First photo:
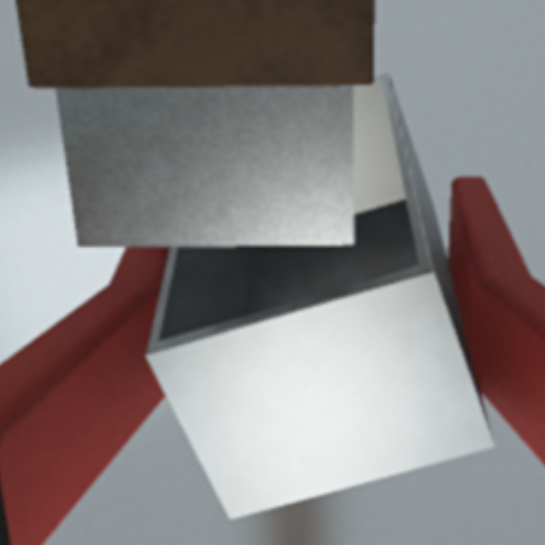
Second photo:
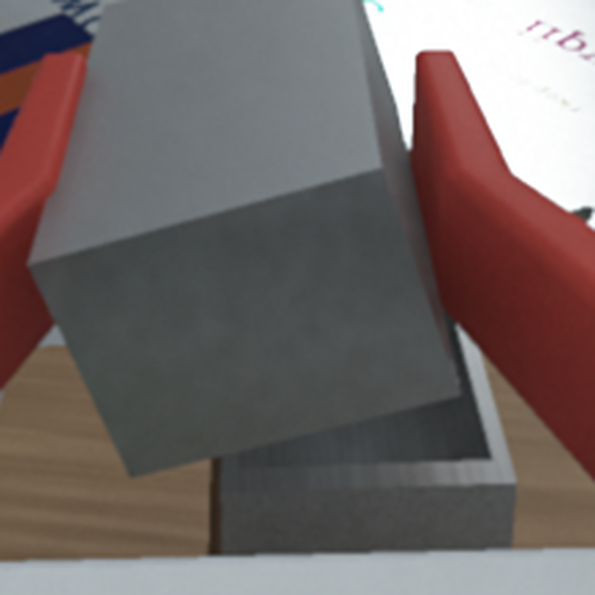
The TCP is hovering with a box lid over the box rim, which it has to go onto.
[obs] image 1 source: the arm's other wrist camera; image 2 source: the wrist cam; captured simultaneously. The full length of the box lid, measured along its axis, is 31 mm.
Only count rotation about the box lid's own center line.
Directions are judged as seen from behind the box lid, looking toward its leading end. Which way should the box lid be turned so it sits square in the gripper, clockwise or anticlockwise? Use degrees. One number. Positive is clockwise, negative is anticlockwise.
-1
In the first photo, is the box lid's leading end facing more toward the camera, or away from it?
toward
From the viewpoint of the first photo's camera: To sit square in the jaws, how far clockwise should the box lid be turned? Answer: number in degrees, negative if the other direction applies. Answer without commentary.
+1
